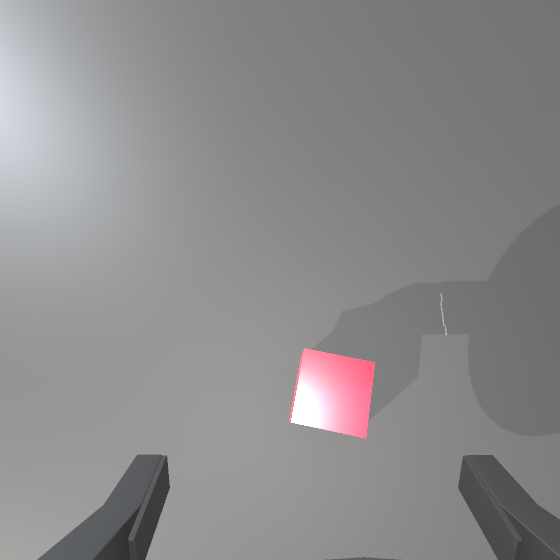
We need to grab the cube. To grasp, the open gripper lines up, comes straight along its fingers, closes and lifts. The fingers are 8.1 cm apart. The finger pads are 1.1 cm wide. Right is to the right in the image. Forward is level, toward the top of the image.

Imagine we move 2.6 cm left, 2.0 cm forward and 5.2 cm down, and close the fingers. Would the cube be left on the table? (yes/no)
yes
